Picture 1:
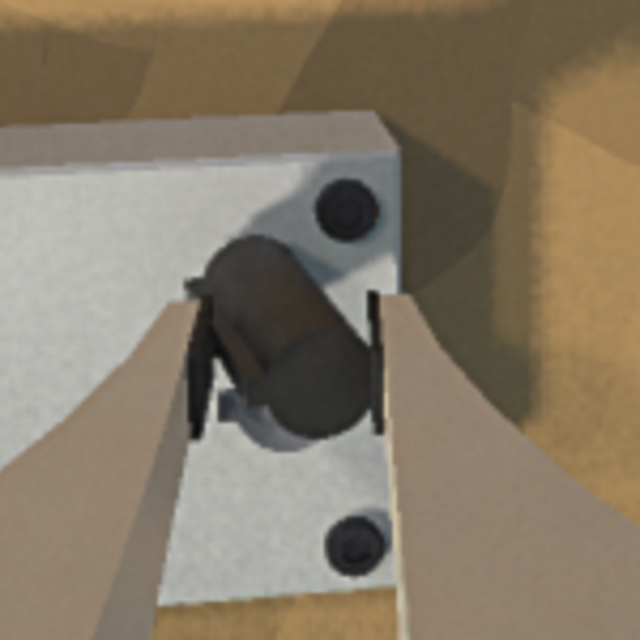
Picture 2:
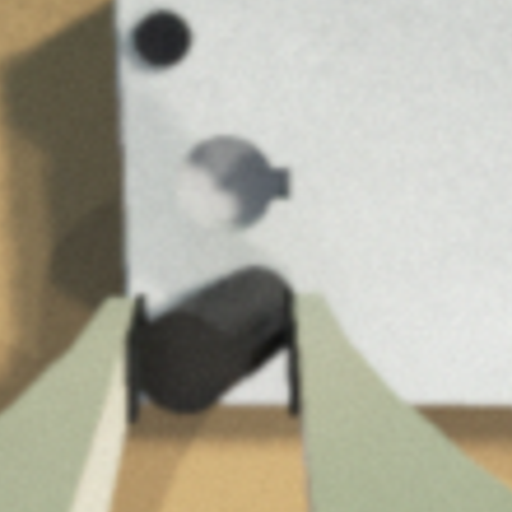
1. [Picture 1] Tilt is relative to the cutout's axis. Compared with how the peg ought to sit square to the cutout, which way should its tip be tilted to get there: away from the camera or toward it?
Away from the camera
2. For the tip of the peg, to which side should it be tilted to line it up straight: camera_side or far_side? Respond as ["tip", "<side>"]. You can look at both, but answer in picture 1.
["tip", "far_side"]
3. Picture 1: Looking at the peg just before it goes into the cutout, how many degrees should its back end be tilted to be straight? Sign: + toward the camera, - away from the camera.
+4.5°
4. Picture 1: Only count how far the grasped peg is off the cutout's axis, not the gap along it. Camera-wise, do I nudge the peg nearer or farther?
farther
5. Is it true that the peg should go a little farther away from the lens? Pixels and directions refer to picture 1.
Yes
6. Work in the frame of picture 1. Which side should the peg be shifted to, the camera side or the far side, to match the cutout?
The far side, 13.7 mm.
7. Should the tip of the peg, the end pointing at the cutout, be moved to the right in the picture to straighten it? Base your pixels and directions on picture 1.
Yes
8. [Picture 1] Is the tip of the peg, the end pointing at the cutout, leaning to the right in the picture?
No
